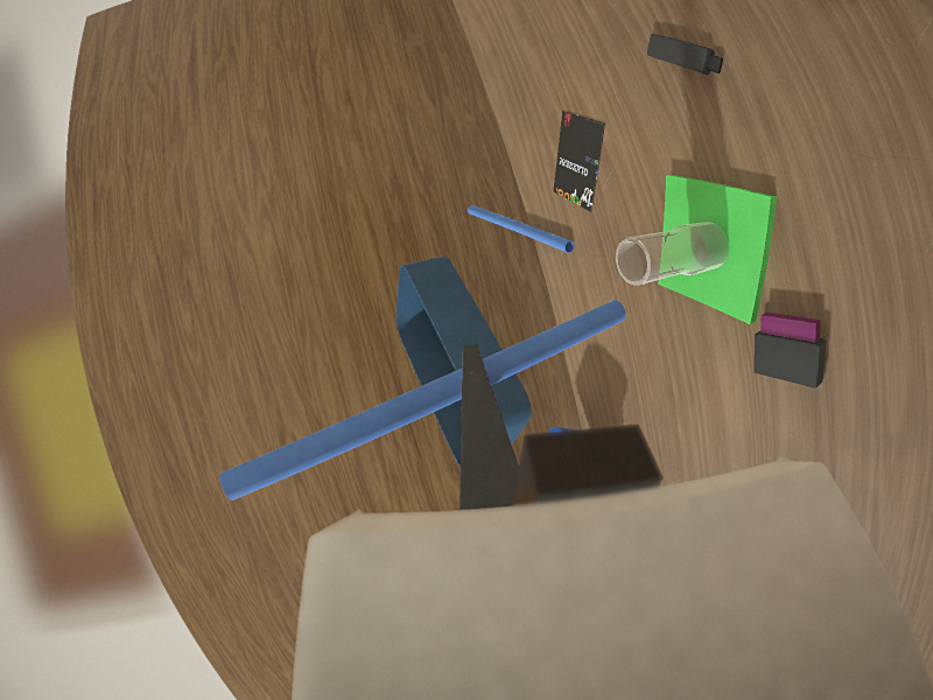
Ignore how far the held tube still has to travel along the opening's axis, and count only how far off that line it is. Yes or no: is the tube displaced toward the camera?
No

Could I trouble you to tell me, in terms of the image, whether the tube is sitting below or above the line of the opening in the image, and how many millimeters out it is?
Below, 17.0 mm

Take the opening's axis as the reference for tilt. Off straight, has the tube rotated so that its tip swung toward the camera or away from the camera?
Toward the camera

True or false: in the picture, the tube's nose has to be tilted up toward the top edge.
False

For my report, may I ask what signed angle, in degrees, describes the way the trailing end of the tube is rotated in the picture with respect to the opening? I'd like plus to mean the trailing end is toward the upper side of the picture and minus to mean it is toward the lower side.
-6°
